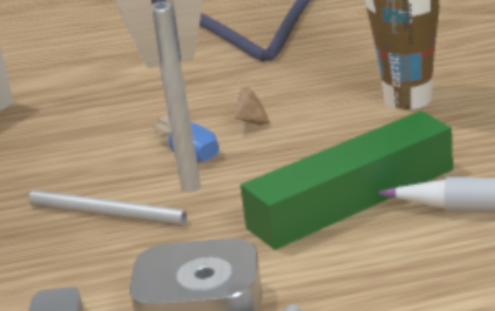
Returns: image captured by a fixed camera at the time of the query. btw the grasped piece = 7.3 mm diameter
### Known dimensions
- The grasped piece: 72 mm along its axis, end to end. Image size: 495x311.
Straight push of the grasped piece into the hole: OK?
Yes. It's lined up and straight, so slide it straight in.
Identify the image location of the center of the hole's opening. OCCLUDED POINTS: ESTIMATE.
(204, 272)
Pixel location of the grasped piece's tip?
(190, 187)
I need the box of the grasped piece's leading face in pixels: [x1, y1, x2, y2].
[180, 182, 200, 192]
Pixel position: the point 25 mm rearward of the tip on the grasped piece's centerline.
(180, 127)
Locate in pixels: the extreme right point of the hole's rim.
(214, 271)
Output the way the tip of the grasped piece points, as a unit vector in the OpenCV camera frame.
[0.01, 0.84, 0.54]
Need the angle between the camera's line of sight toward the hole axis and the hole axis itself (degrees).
56
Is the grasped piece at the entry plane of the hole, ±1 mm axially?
no
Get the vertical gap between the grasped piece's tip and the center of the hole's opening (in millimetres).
38.3
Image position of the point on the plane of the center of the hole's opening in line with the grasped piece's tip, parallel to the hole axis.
(204, 272)
